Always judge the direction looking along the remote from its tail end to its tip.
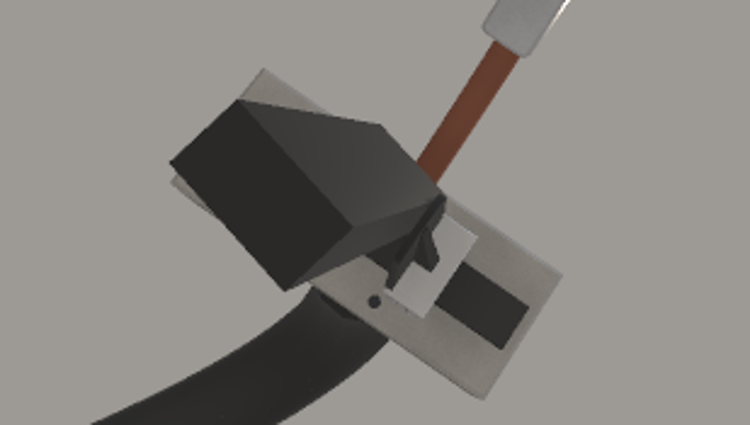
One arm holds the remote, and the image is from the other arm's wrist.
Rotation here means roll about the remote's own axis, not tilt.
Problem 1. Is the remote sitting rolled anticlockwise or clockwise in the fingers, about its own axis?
anticlockwise
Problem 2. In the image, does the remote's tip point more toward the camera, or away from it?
toward
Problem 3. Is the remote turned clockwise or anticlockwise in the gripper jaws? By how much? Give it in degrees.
anticlockwise, 12.4°
